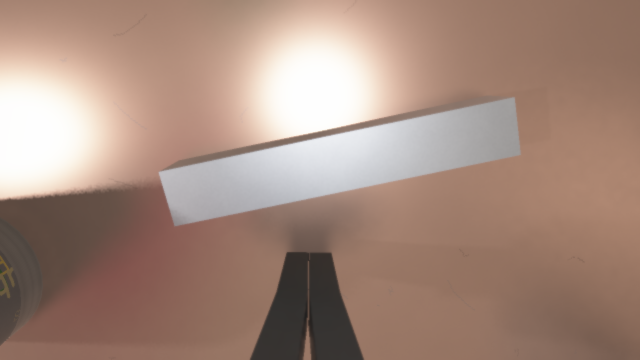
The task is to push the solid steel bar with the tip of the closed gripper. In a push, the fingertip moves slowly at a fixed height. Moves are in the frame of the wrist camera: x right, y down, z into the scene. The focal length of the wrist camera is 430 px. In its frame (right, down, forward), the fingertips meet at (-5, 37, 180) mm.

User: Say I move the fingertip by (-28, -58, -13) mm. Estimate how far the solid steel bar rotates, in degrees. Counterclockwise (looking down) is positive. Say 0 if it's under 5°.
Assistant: -31

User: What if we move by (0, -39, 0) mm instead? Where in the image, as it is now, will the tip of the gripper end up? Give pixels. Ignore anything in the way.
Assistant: (308, 173)
